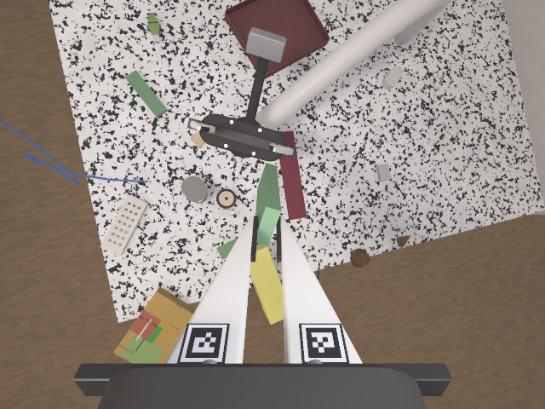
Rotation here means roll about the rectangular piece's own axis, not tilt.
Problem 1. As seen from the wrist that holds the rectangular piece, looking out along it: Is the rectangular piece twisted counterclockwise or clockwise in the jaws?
clockwise

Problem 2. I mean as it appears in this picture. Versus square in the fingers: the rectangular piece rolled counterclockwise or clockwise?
clockwise

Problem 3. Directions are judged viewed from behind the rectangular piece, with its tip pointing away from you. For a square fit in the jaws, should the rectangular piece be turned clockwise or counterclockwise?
counterclockwise

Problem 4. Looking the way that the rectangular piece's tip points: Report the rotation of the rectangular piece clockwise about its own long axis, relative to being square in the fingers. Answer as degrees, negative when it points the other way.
18.3
